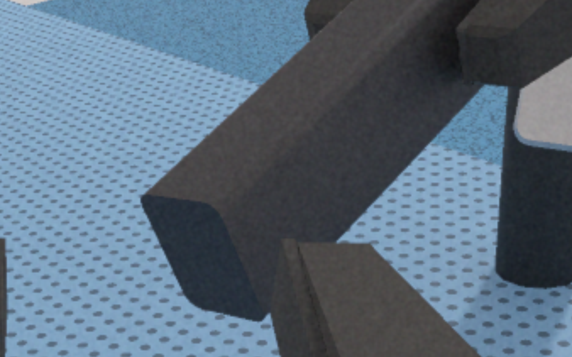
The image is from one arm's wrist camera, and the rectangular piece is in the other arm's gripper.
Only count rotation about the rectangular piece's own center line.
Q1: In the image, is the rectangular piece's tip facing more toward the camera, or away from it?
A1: toward
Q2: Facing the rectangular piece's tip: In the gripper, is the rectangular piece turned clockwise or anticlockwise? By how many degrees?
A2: anticlockwise, 9°
